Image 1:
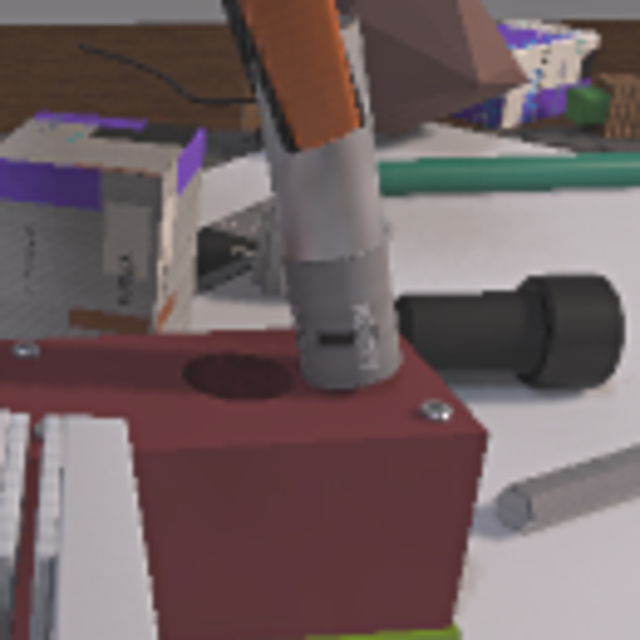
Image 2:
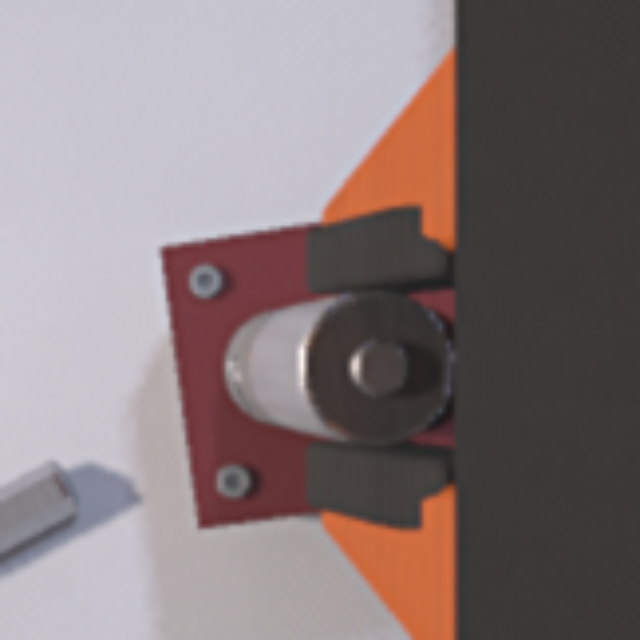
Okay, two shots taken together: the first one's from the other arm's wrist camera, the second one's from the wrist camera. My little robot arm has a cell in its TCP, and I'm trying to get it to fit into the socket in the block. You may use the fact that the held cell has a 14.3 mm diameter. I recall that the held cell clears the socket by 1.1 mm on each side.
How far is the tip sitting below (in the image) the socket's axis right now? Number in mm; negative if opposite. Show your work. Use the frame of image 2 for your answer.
Tip at [280, 367], socket at [409, 369]
Gap along the axis ≈ 1.7 mm
Pushed straight in, it lands at [281, 368]
Its miss has a component of 2.0 px up in the image
Scale that way ≈ 7.9 px/mm
Offset = 2.0 / 7.9 = 0.3 mm
So: -0.3
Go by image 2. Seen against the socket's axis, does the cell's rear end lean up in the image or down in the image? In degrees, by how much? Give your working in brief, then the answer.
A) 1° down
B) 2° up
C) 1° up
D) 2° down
Tip at [280, 367]
50 mm back along its center line: [378, 367]
If it were straight, that would be at [246, 346]
The difference has a component of 21.0 px down in the image
At about 11.13 px/mm, that's 21.0 / 11.13 = 1.9 mm
Its rear end leans asin(1.9 / 50) = 2° that way, so its tip points up in the image
So: D
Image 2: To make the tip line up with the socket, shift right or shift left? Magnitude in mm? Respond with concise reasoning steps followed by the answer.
Tip at [280, 367], socket at [409, 369]
Gap along the axis ≈ 1.7 mm
Pushed straight in, it lands at [281, 368]
Its miss has a component of 128.8 px left
Scale that way ≈ 7.9 px/mm
Offset = 128.8 / 7.9 = 16.3 mm
So: Right, 16.3 mm
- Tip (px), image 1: [350, 368]
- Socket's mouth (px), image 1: [237, 376]
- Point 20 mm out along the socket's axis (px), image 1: [249, 249]
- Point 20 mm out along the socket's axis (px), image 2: [415, 363]
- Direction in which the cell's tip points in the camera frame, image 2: [-0.12, 0.01, 0.99]
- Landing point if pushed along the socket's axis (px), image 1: [349, 378]
